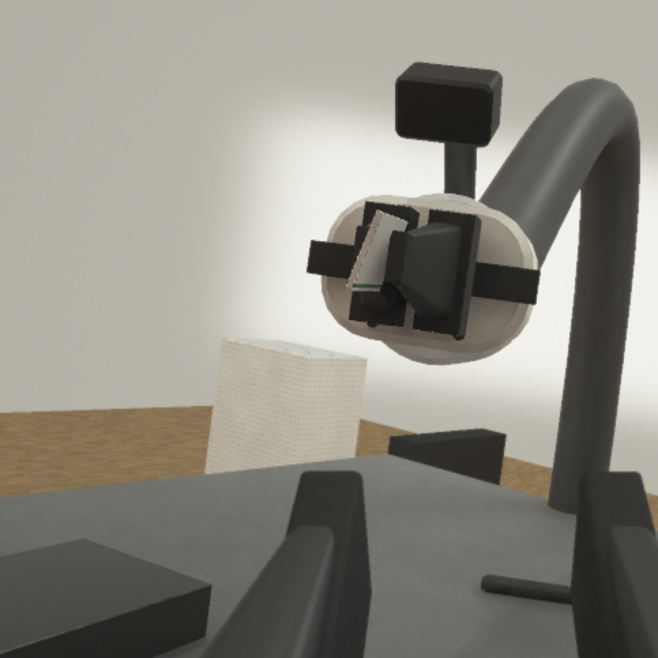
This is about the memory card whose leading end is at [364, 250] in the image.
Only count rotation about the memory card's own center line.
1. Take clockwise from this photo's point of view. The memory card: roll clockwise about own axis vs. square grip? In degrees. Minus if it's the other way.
15

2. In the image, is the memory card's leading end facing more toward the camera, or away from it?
Toward

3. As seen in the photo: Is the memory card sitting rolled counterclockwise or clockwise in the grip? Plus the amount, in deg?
Clockwise, 15 degrees

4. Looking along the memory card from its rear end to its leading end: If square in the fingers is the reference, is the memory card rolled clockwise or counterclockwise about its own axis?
Counterclockwise
